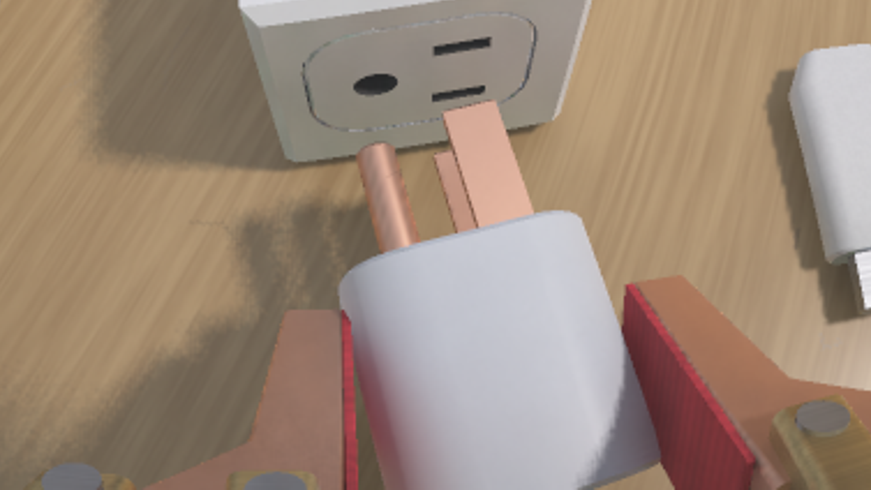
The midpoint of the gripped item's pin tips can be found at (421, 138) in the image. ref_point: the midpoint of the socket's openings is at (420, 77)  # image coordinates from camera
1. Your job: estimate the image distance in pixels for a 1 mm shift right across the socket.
7.8
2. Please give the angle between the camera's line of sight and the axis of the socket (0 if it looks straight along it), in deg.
62.2°
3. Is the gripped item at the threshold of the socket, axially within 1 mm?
No
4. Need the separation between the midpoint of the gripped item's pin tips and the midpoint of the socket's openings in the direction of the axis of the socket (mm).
9 mm
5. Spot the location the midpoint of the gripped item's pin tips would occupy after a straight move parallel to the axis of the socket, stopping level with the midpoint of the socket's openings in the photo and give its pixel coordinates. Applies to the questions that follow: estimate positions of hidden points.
(408, 72)
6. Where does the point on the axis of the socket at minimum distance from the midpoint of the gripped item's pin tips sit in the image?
(433, 142)
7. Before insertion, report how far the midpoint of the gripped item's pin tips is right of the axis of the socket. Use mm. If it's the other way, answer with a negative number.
-1
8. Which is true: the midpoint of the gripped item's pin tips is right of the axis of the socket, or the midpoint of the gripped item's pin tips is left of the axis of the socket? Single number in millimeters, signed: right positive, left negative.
-1
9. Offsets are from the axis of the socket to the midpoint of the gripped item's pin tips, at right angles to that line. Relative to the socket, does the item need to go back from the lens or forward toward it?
Back from the lens, 2 mm.
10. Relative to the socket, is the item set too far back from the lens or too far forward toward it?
Too far forward toward the lens, 2 mm.
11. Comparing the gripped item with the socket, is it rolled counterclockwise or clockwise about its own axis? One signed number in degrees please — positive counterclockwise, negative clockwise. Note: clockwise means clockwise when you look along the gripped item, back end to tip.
-3.3
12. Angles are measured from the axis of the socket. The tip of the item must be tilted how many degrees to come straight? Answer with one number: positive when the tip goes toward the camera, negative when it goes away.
-2.0°
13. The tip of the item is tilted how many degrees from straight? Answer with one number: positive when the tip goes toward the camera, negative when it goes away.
+2.0°
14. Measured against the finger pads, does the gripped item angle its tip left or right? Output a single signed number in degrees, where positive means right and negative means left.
-10.6
